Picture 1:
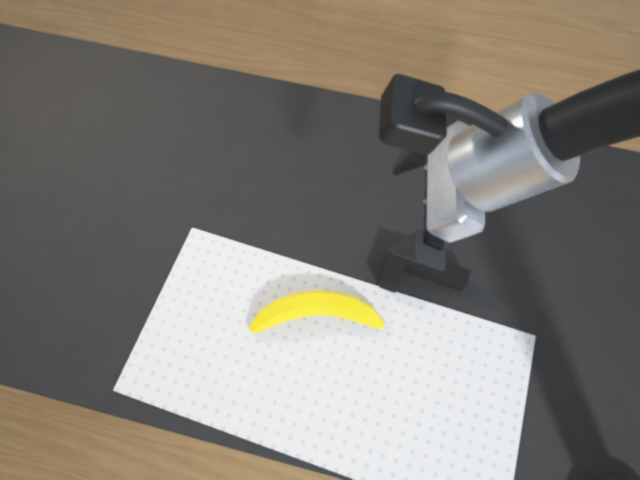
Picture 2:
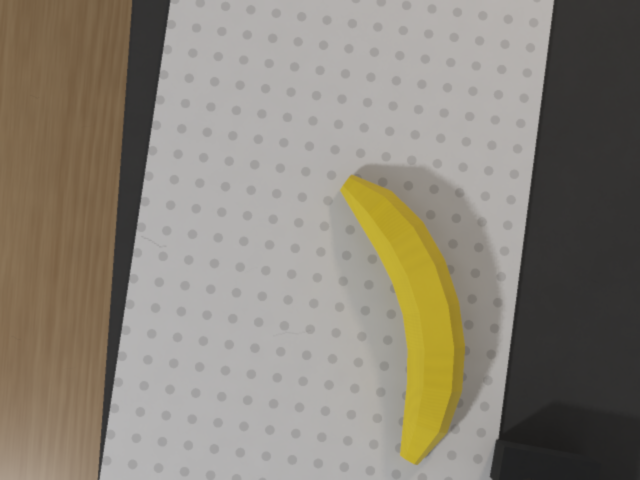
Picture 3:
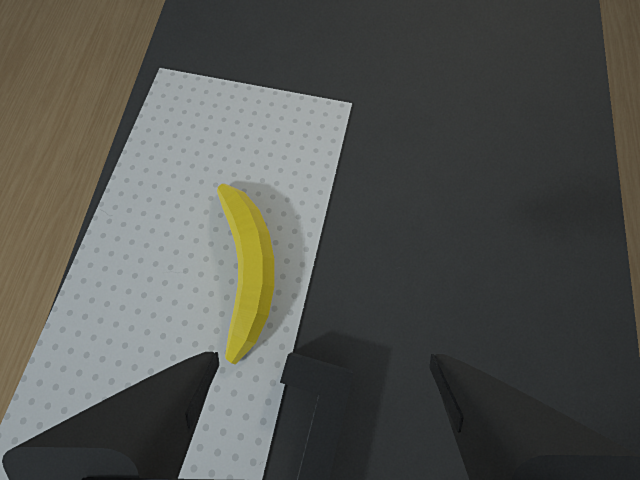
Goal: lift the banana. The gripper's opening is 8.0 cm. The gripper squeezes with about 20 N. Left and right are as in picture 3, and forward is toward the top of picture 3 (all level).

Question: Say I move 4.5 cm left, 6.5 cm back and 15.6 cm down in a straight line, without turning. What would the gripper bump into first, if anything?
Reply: The L-shaped part
